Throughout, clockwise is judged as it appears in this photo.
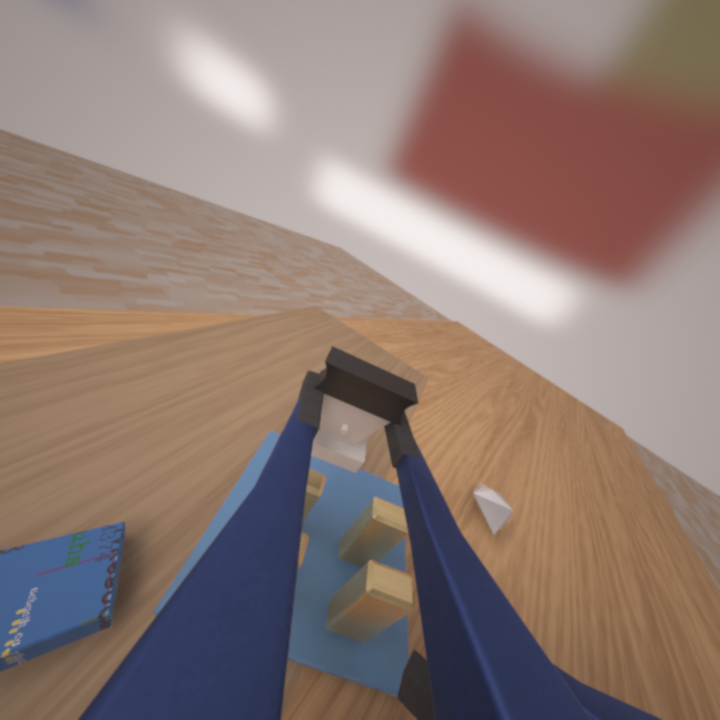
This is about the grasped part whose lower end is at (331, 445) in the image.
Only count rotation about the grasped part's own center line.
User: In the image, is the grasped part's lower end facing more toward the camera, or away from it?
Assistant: Away
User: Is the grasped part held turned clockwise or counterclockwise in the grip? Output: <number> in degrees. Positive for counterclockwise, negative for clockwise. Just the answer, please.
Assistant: -8
